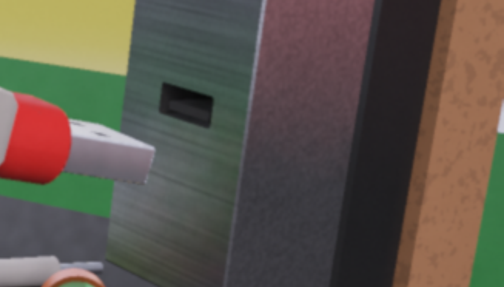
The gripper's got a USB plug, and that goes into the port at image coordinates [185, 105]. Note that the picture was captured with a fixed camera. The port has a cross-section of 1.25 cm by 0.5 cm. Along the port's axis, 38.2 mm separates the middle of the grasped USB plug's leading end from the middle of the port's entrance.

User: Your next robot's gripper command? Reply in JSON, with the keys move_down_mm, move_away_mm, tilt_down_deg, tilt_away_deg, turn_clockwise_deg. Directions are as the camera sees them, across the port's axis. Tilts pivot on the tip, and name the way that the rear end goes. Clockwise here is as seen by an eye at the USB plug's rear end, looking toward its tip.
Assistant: {"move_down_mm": -6.2, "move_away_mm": 35.7, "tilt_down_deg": 10, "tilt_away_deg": 0, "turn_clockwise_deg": -1}
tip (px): x=122, y=154
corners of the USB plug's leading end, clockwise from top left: x=99, y=124, x=156, y=148, x=146, y=185, x=90, y=159
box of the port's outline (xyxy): [158, 81, 214, 129]
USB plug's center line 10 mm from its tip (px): x=52, y=142
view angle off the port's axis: 51 degrees
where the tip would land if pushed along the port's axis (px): x=363, y=142
